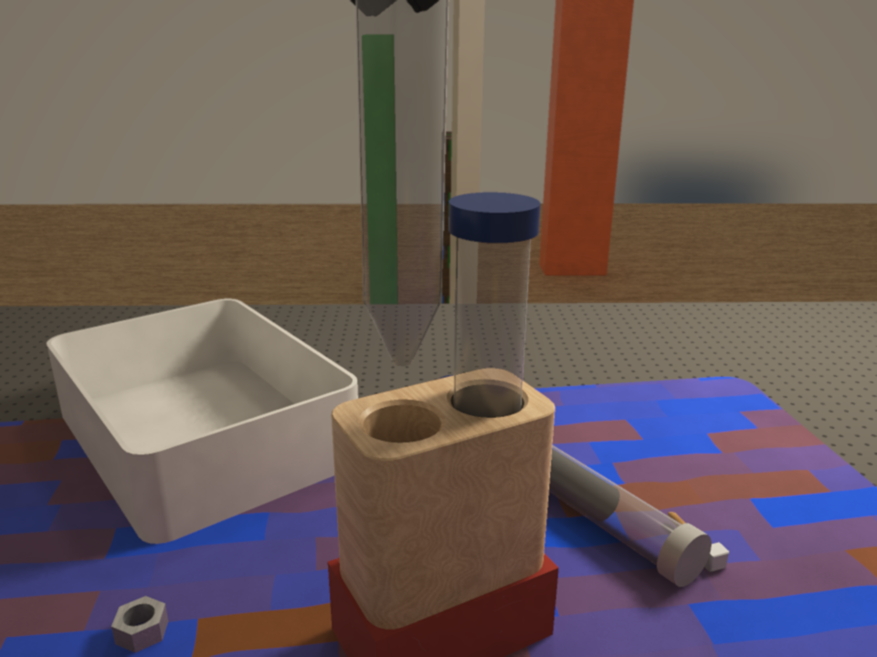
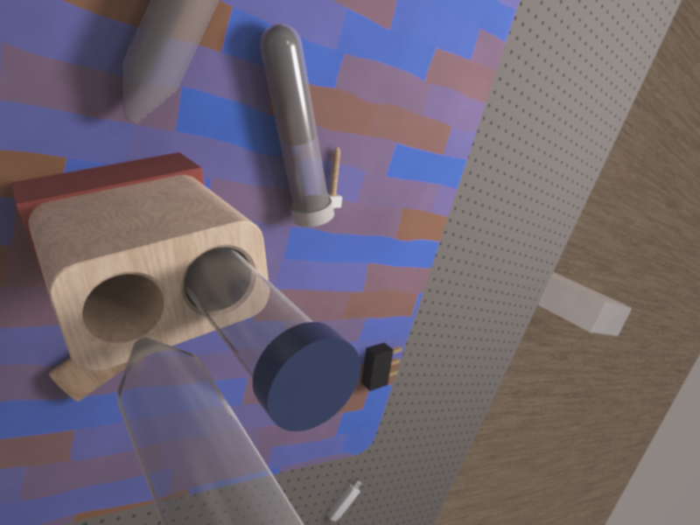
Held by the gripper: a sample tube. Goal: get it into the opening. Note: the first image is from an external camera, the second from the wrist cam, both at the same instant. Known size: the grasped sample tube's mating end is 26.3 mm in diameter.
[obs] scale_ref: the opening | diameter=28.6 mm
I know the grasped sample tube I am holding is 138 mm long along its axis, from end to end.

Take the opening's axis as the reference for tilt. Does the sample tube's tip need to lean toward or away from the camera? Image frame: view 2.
It needs to lean away from the camera.

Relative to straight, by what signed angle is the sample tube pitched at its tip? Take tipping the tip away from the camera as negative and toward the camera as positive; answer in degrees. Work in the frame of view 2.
+2°

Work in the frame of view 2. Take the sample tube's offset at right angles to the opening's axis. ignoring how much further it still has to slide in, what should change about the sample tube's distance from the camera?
make it closer

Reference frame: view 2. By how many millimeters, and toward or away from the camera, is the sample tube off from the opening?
1.2 mm away from the camera.
